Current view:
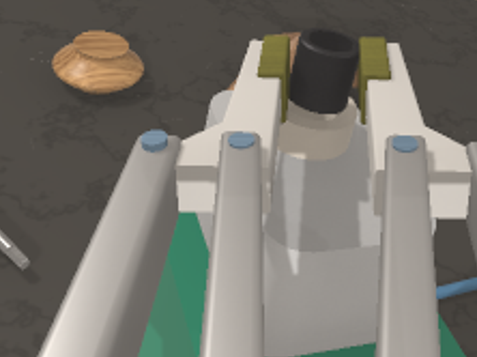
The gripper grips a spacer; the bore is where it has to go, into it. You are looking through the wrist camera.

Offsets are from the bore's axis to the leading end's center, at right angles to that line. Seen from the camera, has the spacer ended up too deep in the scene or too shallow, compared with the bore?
Too shallow
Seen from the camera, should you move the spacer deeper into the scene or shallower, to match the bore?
Deeper
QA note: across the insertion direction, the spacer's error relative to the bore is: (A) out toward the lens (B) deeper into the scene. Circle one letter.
A
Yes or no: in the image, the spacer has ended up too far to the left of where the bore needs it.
No
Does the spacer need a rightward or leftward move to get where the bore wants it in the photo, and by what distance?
Leftward, 1.1 mm
